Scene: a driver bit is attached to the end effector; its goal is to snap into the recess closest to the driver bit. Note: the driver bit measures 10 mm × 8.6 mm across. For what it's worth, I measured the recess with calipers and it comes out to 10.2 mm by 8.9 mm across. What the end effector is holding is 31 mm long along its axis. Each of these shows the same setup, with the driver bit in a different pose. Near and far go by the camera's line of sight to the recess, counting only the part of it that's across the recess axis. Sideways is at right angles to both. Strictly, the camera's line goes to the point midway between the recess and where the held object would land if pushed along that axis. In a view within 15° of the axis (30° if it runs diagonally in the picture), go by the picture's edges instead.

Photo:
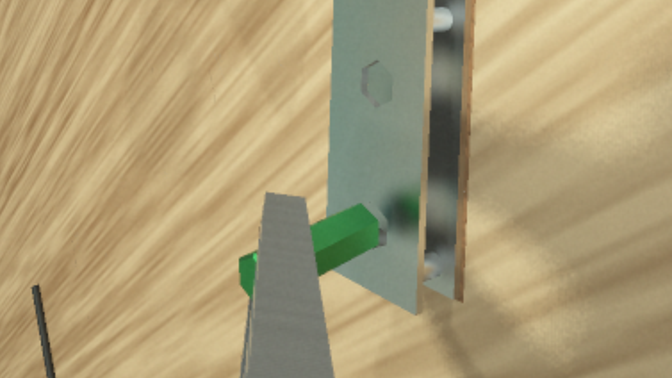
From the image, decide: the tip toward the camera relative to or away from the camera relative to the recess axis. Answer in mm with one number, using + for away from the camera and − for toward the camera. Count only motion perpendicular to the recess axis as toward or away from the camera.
-3.1
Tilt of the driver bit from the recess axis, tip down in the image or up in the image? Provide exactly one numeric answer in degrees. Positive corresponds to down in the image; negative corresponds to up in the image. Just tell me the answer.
-7
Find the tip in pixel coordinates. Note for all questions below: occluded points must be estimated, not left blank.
[363, 225]
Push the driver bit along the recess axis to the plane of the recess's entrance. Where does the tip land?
[380, 220]

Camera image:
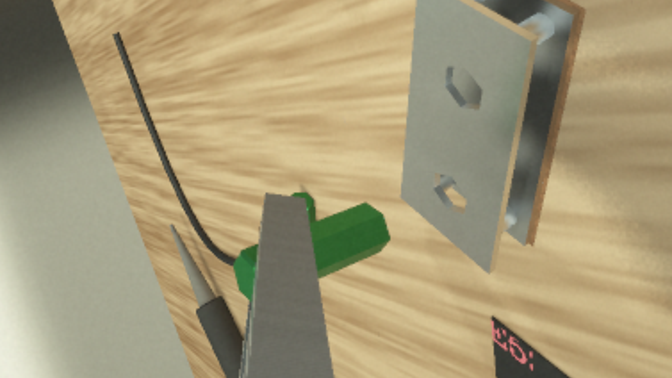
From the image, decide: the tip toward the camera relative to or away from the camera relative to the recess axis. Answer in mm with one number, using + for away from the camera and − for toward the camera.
-5.3
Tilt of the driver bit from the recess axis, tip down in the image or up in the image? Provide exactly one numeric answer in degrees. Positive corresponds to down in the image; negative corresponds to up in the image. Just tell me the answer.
9
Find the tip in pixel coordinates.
[375, 226]
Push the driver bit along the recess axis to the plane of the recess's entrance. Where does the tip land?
[452, 173]

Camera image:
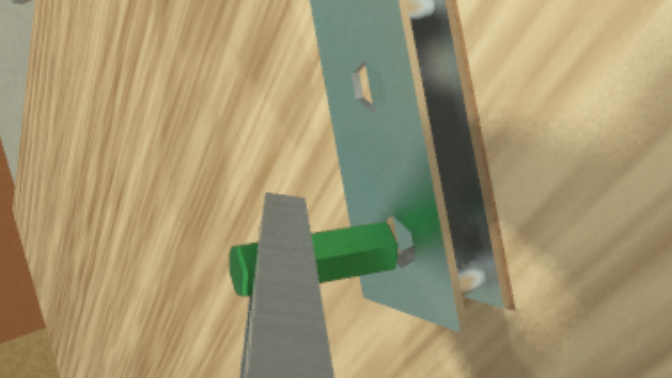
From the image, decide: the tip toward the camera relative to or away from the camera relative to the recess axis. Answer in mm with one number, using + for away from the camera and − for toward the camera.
1.7
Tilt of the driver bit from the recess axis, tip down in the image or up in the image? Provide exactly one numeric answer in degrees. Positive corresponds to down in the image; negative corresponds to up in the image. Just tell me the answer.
11
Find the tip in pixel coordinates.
[387, 244]
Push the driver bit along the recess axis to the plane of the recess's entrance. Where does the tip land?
[391, 243]

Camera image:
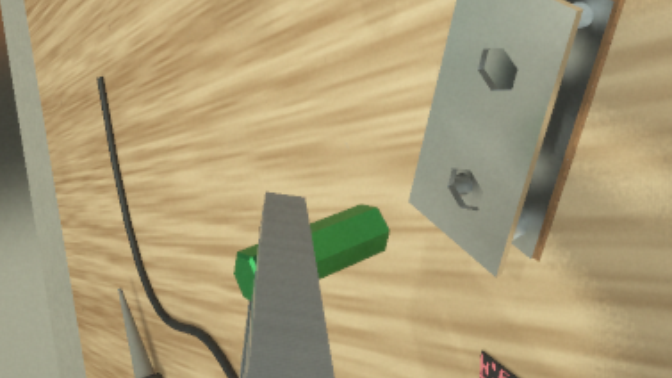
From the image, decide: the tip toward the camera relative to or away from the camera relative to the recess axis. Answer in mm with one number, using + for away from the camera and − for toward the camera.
0.0
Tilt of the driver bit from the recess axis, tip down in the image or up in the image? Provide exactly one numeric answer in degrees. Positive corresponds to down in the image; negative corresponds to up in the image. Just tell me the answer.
0
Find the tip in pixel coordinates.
[375, 226]
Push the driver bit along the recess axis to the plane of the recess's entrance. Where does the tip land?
[464, 189]
